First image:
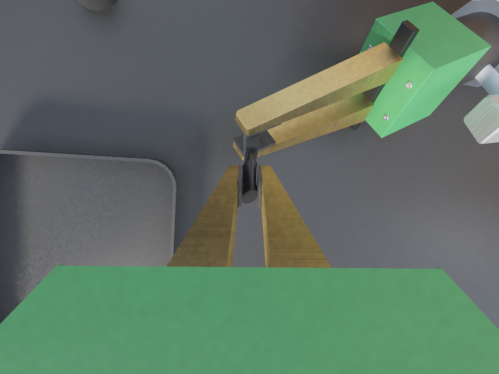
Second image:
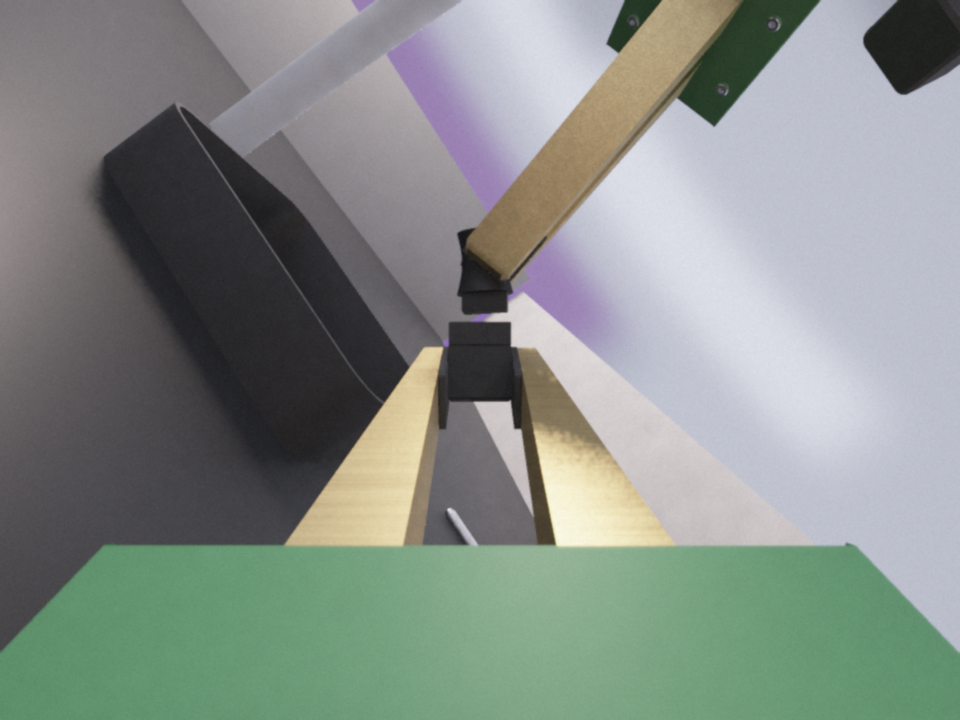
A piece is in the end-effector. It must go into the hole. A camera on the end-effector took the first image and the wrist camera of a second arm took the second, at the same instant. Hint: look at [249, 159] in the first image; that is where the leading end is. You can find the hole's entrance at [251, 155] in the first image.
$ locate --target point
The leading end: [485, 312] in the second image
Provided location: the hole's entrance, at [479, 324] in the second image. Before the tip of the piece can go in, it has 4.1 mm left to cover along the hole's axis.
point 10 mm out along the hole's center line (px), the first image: [251, 168]
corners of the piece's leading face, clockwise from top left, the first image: [249, 152], [254, 153], [248, 165], [243, 164]
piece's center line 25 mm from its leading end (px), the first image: [249, 194]
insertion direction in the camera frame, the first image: [-0.01, -0.87, 0.49]
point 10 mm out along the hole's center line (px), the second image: [479, 293]
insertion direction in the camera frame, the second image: [0.00, 0.98, -0.18]
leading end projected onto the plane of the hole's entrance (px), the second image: [485, 325]
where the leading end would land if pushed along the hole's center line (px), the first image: [248, 153]
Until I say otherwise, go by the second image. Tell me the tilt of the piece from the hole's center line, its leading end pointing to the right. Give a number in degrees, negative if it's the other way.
0
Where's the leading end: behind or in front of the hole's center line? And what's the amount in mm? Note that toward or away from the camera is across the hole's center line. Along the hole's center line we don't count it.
behind, 1.7 mm
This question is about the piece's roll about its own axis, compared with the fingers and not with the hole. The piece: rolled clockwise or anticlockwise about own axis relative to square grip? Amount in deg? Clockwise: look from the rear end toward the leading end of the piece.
clockwise, 16 degrees
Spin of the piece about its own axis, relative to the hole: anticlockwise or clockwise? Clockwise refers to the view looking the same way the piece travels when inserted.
clockwise
